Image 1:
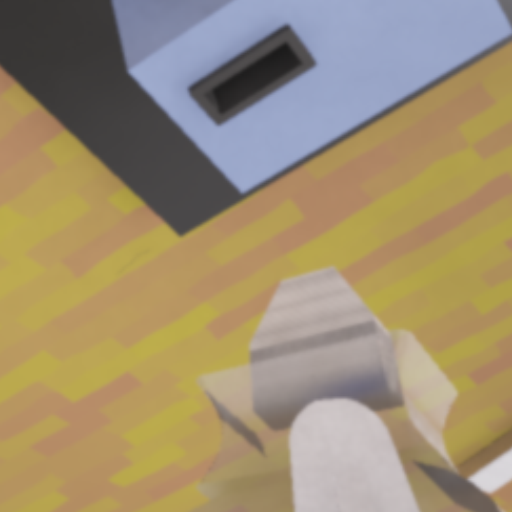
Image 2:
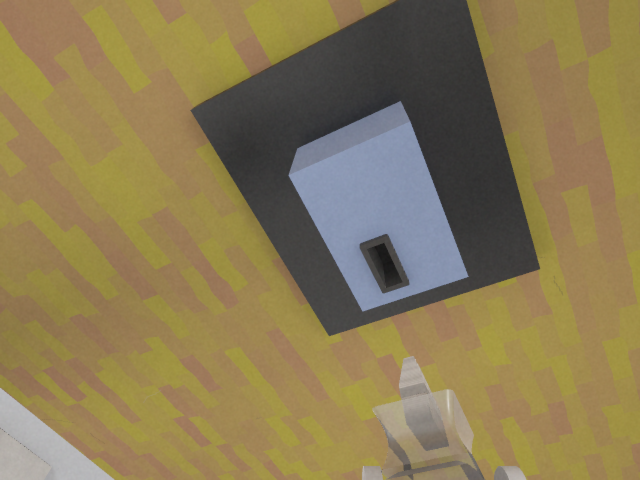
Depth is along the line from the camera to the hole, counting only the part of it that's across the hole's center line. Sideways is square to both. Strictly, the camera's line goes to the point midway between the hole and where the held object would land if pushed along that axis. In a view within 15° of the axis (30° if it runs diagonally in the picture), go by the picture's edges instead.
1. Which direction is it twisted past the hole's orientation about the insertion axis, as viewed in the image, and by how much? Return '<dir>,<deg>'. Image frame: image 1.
clockwise,2
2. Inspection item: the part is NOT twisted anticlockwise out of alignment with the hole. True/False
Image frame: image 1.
True
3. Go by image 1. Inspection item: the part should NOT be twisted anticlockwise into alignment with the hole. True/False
False
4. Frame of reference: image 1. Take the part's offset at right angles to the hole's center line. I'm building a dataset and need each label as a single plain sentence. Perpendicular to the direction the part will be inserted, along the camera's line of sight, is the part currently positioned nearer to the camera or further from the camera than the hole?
It is positioned further from the camera.
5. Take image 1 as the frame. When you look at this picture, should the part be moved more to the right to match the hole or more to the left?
right
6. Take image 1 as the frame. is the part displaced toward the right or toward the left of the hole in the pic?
toward the left
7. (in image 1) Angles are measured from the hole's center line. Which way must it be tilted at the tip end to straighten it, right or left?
left
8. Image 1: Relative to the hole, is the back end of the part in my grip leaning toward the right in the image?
No
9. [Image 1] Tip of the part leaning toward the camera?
Yes
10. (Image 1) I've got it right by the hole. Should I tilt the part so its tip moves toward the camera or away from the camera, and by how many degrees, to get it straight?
Tip away from the camera, 3°
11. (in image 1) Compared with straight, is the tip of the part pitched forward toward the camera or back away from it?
The tip is pitched forward toward the camera.
